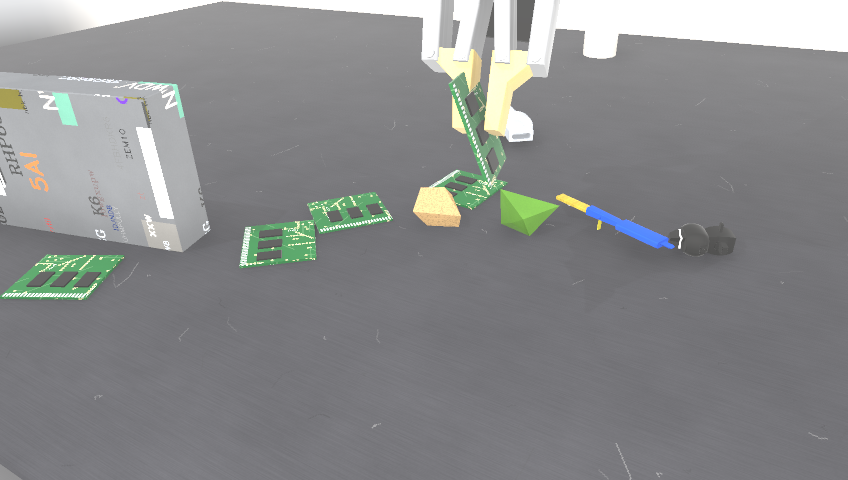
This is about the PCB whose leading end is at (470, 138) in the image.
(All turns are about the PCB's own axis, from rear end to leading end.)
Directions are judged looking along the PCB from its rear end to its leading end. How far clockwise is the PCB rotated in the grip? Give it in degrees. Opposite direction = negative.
22
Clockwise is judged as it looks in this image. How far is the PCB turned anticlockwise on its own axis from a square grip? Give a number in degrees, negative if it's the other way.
22
